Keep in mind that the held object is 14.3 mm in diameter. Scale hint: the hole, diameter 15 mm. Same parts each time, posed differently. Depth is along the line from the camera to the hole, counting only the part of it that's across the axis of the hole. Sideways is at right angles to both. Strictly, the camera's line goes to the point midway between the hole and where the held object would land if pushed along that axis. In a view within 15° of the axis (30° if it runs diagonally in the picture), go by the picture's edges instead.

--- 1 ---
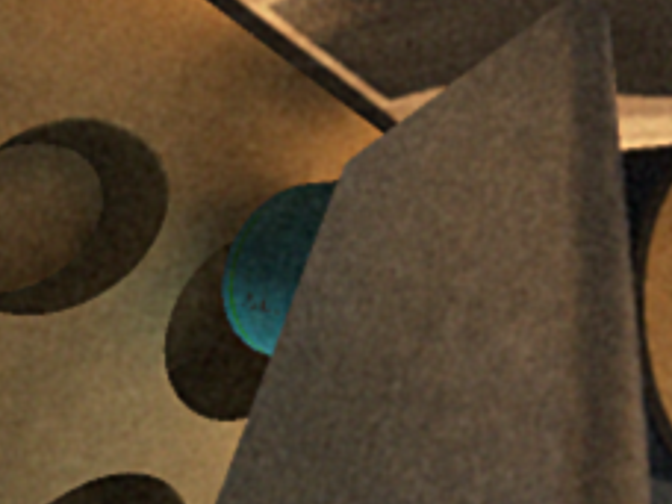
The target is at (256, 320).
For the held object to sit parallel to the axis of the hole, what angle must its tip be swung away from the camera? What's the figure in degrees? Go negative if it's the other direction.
0
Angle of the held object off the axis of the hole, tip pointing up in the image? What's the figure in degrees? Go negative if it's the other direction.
0
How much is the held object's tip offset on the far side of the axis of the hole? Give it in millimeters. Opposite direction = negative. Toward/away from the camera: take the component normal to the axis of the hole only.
1.5
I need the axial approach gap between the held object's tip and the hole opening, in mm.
2.6 mm

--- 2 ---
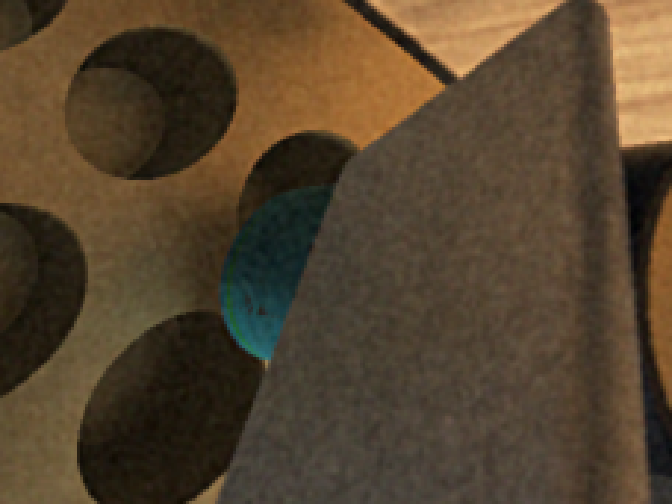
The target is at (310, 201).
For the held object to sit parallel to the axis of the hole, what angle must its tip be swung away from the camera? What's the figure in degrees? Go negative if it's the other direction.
0
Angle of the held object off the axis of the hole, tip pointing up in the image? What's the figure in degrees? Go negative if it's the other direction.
-1
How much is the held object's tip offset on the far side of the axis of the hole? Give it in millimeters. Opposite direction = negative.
-3.2
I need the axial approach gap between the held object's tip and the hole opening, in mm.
8.0 mm

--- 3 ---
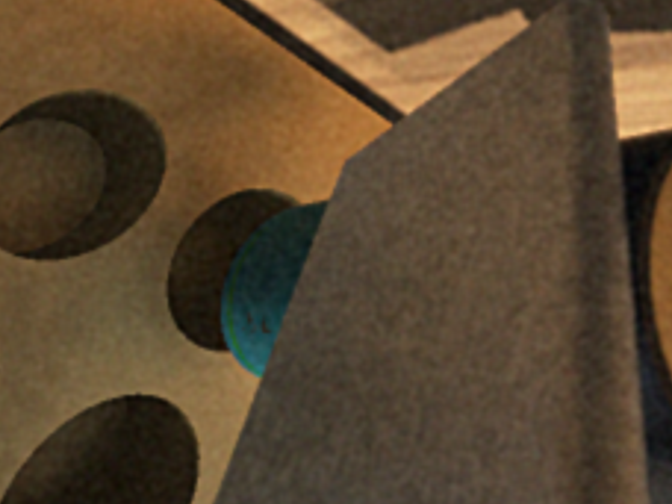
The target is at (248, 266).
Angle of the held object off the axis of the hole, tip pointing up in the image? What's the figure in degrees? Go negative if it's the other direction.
-3
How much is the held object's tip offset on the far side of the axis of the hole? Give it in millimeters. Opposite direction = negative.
1.5
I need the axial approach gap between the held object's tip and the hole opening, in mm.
11.1 mm

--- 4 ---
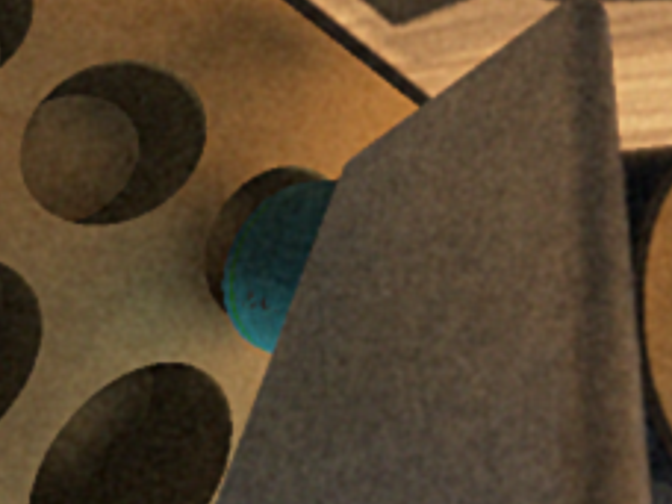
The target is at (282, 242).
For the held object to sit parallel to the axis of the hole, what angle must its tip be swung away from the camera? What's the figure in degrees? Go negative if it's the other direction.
0
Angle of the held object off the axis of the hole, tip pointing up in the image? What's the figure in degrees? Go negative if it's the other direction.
0
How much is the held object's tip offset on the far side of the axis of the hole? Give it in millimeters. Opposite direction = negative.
-0.8
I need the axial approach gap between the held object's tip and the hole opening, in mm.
8.2 mm

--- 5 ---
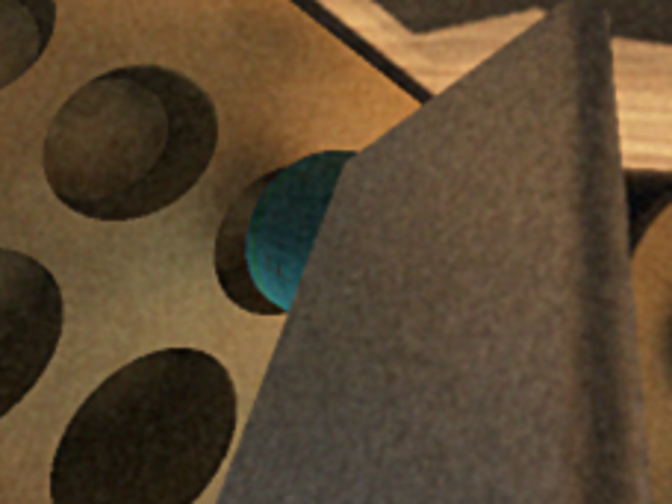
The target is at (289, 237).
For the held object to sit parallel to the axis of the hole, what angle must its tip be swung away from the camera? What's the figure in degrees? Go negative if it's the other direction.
0
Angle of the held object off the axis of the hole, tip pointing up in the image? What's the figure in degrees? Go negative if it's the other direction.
0
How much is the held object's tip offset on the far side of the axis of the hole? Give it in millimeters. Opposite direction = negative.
-1.3
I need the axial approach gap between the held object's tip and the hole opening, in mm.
11.4 mm

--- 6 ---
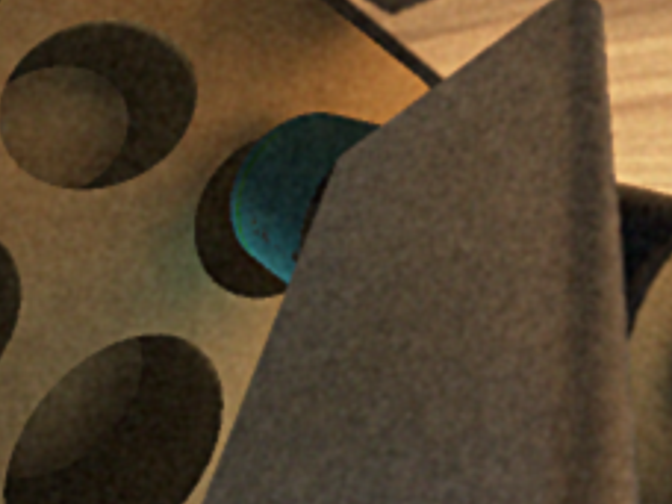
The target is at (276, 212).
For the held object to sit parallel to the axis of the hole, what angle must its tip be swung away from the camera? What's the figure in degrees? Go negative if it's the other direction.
-1
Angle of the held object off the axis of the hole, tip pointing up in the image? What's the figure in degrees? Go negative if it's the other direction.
11
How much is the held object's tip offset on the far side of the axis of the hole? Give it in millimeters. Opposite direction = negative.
1.4
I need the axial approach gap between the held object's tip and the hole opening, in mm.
3.6 mm

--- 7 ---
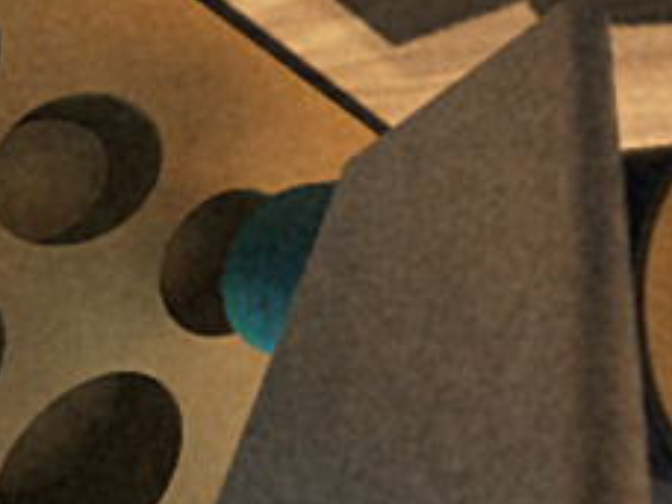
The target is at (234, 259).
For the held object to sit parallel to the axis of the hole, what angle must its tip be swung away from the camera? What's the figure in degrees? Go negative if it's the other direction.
0
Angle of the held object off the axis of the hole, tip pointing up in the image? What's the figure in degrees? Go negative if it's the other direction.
0
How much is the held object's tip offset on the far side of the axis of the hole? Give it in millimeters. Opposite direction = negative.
0.0
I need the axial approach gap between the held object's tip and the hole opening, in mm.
19.0 mm

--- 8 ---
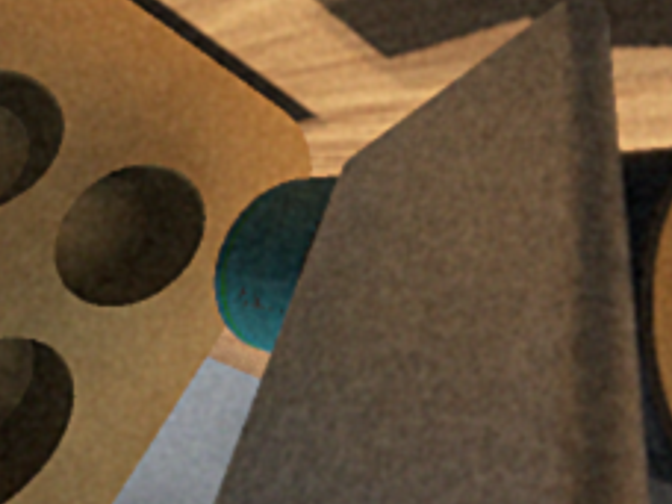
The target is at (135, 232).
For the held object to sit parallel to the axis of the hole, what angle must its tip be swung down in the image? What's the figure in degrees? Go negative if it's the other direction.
1
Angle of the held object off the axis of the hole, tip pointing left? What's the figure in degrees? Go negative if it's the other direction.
1
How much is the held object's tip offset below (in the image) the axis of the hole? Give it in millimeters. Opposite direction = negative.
2.3
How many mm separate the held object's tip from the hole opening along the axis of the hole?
Unclear from nearly end-on: probably 26 to 37 mm. A side view would settle it.
